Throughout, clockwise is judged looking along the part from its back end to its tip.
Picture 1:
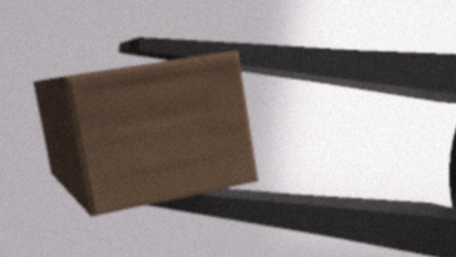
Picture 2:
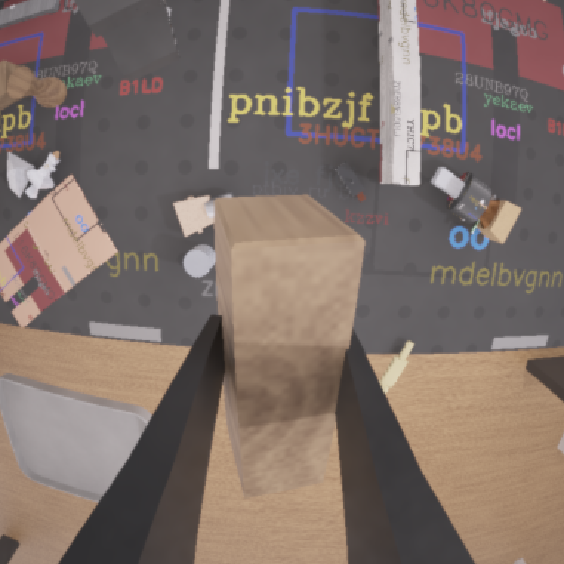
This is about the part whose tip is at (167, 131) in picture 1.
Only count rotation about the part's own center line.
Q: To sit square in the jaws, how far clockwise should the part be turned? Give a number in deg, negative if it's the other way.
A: -16

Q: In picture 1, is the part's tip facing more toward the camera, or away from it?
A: Toward
